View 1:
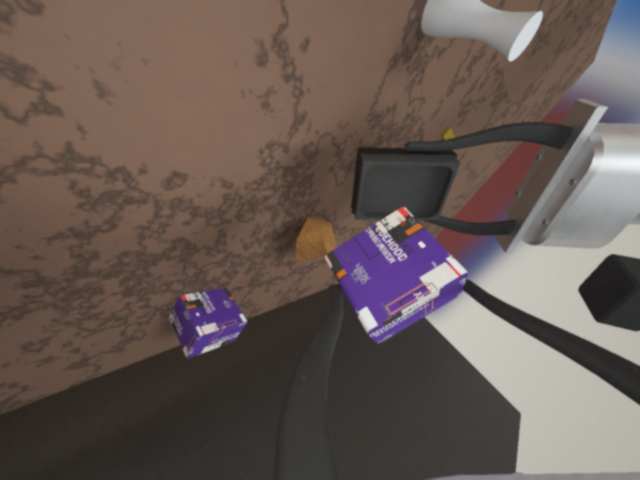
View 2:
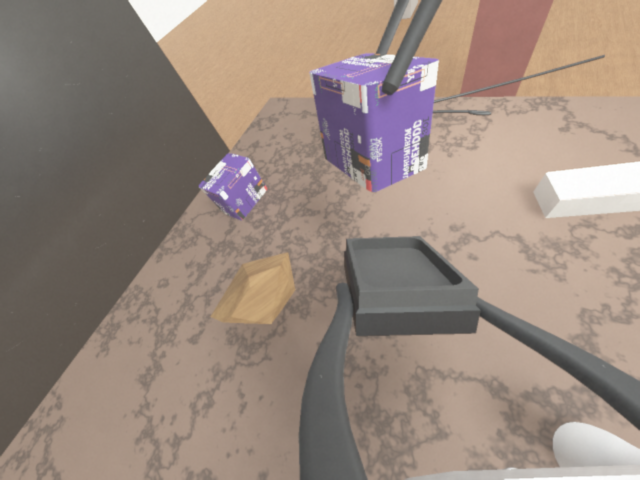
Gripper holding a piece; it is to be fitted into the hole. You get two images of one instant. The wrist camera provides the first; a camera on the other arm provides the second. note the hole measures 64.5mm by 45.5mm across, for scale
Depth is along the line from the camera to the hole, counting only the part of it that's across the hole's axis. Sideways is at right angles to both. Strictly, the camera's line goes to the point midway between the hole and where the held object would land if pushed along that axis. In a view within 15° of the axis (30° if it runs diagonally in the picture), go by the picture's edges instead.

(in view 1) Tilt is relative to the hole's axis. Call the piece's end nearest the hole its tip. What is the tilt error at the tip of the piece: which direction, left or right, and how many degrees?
Left, 18.0°

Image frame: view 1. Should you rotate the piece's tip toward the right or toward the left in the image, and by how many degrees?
Toward the right, 18.0°

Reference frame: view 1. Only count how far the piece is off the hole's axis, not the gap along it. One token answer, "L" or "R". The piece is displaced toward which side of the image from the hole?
L

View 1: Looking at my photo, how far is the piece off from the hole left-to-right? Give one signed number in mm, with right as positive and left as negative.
-33 mm

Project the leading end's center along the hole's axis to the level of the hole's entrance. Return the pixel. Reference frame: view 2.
(369, 238)

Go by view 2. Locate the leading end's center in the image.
(370, 161)

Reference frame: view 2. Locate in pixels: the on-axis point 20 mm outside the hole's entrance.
(399, 222)

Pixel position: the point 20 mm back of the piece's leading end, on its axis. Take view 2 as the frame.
(369, 128)

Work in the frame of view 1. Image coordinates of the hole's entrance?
(403, 193)

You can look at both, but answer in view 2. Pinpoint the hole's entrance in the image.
(396, 257)

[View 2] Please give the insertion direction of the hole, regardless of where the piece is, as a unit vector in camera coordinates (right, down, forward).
[0.04, 0.94, 0.33]

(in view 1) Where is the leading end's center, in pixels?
(369, 245)

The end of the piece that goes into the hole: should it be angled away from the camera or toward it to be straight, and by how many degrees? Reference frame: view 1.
Away from the camera, 18.5°

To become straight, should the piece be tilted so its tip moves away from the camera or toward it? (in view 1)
It should be tilted so its tip moves away from the camera.

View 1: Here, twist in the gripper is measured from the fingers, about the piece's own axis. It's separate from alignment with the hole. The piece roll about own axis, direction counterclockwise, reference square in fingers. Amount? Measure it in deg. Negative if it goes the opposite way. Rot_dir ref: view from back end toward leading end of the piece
19.4

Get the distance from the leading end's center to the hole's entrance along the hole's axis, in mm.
50

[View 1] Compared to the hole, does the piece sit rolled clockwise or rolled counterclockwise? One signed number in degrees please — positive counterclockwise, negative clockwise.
24.9

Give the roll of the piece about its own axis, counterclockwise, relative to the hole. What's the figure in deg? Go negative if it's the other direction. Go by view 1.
24.9

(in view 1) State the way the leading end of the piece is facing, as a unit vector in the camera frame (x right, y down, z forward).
[-0.40, -0.70, 0.59]

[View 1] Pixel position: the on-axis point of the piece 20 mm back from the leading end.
(387, 269)

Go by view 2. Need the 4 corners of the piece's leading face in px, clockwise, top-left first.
(322, 157), (369, 138), (429, 167), (372, 193)

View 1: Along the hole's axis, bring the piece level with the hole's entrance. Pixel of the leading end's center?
(360, 204)

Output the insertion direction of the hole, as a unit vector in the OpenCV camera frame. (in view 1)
[0.00, -0.65, 0.76]

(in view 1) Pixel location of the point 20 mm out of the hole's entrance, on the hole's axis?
(410, 207)

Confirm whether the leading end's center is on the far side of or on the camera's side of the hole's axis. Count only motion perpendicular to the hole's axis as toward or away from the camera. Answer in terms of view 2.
Far side
